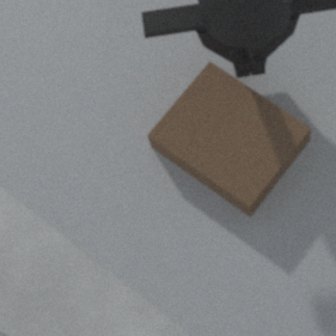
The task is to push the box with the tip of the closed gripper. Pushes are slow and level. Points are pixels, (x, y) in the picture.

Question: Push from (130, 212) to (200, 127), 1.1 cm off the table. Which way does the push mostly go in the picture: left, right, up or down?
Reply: up

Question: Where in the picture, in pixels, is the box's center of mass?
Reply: (229, 137)

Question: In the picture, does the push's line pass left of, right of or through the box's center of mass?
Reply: Left of it

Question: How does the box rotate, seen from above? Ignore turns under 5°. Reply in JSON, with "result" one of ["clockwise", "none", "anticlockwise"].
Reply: {"result": "clockwise"}
